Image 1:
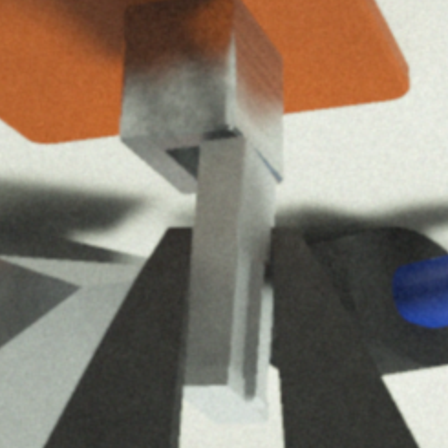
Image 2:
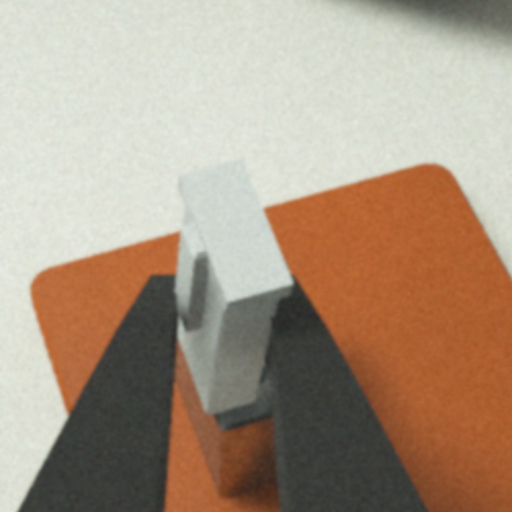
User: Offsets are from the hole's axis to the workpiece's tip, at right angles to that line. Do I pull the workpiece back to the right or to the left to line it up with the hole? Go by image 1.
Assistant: left
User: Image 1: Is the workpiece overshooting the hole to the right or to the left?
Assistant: right
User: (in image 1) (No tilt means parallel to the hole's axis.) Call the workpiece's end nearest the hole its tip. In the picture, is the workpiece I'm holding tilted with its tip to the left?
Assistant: No
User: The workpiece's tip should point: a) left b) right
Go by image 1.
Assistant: a
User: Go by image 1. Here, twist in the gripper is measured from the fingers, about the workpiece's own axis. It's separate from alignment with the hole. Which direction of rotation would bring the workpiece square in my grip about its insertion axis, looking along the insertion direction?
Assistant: Clockwise
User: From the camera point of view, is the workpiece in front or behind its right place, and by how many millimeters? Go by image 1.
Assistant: In front, 3 mm
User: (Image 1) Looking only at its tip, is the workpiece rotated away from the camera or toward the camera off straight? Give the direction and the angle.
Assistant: Away from the camera, 7°
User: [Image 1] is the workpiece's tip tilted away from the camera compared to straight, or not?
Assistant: yes
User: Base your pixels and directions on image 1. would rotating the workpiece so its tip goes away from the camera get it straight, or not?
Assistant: no
